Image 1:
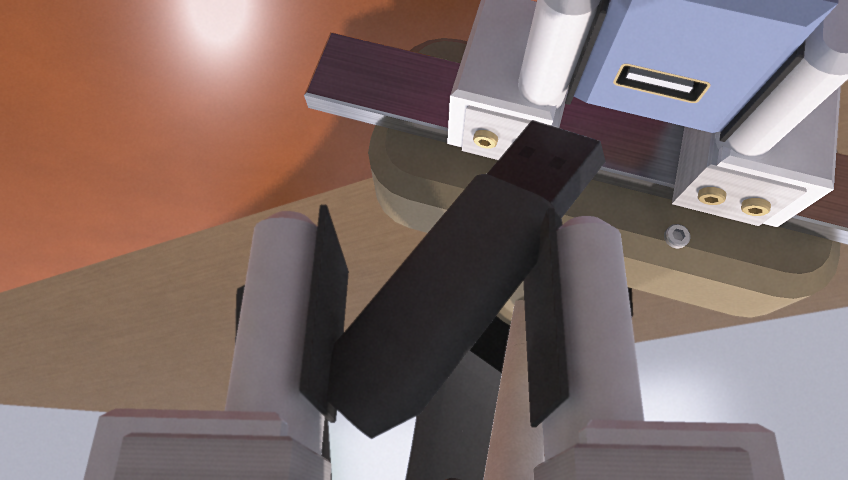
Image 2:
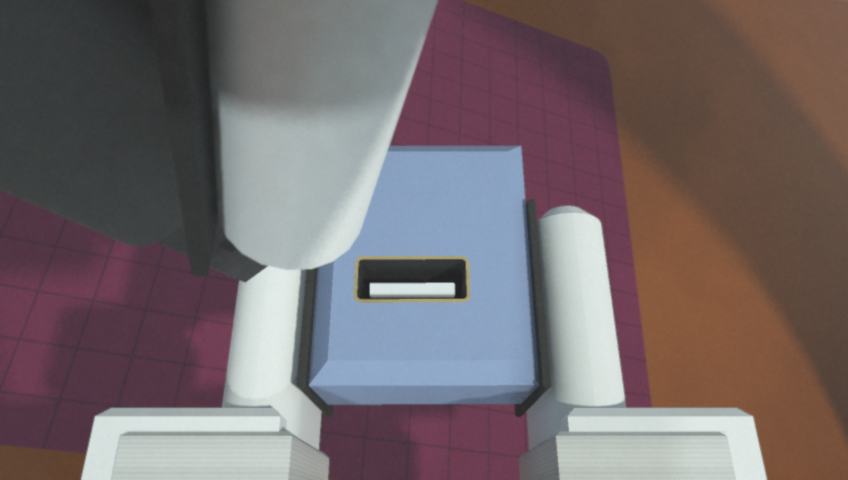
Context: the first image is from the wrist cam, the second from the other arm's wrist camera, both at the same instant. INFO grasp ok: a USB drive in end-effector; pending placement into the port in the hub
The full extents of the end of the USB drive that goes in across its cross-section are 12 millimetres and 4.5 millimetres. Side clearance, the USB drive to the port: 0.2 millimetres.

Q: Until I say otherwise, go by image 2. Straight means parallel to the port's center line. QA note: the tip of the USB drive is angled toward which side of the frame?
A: Right
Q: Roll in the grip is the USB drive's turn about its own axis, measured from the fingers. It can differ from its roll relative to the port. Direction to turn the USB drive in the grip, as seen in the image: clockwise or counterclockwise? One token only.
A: clockwise
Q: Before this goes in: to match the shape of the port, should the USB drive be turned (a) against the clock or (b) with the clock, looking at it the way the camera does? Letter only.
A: b
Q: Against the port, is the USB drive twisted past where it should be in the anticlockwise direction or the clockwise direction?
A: anticlockwise
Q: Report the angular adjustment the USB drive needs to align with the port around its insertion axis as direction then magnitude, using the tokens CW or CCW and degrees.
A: CW 28.1
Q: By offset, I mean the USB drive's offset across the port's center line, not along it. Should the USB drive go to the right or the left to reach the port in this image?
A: The right
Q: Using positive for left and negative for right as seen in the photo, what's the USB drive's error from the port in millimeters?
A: +10.8 mm
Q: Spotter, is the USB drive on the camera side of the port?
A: No
